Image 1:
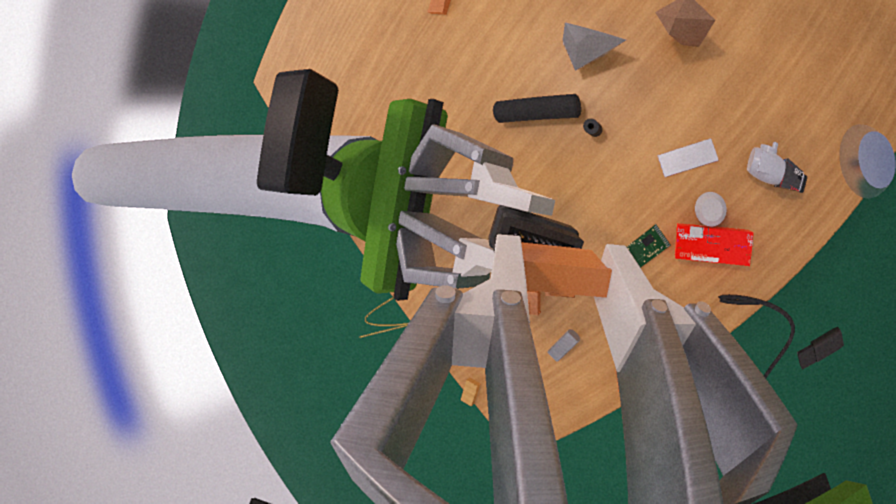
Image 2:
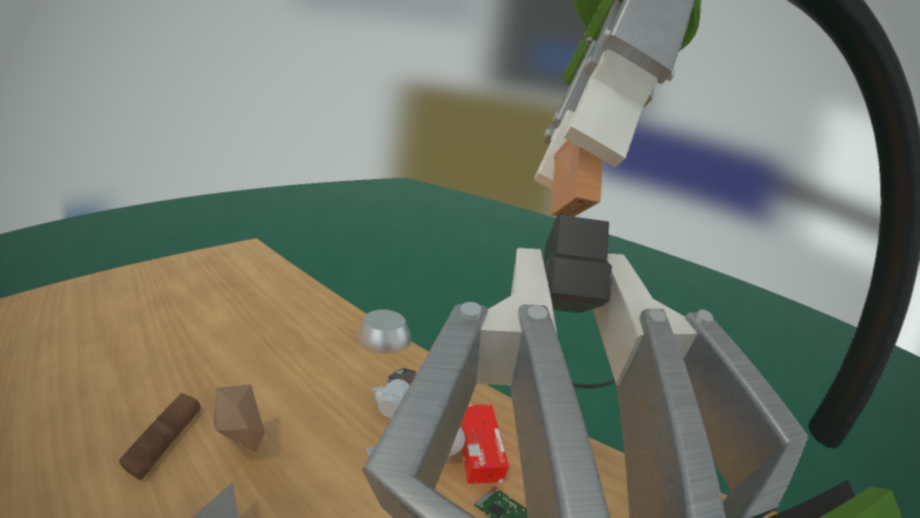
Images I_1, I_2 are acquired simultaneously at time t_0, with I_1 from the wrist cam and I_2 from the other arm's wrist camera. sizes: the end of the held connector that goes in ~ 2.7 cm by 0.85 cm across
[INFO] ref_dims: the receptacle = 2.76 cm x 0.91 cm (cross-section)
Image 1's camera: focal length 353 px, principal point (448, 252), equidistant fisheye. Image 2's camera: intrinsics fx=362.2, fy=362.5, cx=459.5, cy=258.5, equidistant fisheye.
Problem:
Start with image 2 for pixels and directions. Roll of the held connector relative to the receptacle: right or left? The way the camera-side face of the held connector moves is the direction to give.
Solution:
right
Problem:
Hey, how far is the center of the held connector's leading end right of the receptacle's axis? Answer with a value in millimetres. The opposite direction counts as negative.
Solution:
-0.7
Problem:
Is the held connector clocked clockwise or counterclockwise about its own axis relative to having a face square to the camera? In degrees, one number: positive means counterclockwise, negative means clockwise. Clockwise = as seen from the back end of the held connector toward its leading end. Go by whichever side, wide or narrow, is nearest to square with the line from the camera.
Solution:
20
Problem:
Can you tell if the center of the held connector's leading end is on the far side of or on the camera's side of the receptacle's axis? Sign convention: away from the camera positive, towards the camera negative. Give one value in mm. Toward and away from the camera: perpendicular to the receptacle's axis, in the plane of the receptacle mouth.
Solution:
4.3
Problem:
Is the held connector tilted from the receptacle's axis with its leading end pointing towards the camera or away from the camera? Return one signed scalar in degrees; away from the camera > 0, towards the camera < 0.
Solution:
5
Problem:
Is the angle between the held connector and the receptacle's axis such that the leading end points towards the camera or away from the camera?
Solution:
away
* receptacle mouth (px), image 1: (539, 246)
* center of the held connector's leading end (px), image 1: (555, 257)
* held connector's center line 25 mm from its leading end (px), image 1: (564, 278)
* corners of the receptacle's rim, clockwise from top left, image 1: (510, 226), (574, 245), (567, 266), (503, 247)
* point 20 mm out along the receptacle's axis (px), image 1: (549, 261)
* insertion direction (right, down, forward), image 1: [0.08, -0.27, 0.96]
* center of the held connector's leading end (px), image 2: (573, 209)
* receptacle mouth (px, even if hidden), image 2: (573, 234)
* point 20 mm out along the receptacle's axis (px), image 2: (576, 179)
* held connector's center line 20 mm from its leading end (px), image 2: (576, 157)
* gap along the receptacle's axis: 10.3 mm
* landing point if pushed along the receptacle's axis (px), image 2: (571, 237)
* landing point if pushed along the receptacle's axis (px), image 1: (549, 249)
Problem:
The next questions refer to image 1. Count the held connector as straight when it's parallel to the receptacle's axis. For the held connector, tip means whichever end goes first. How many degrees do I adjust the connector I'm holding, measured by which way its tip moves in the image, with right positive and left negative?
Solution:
-5°
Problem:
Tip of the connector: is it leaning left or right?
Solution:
Right.
